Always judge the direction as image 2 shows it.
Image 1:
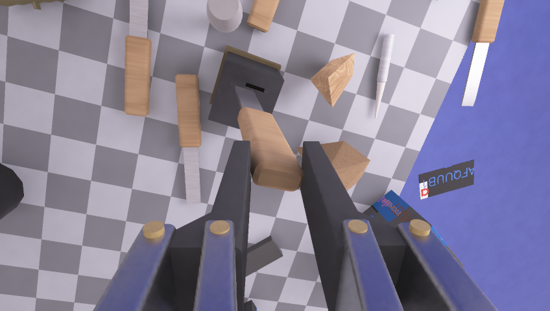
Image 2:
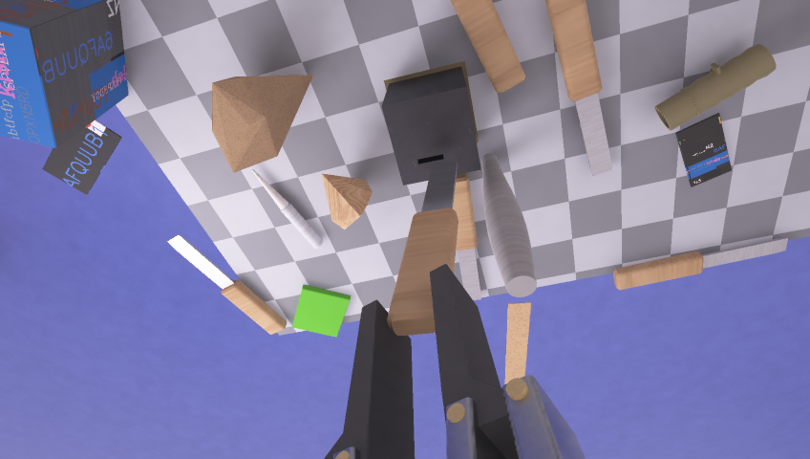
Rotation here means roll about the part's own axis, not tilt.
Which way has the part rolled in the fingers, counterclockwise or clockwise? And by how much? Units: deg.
18° clockwise
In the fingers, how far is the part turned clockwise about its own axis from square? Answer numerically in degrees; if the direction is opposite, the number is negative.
18
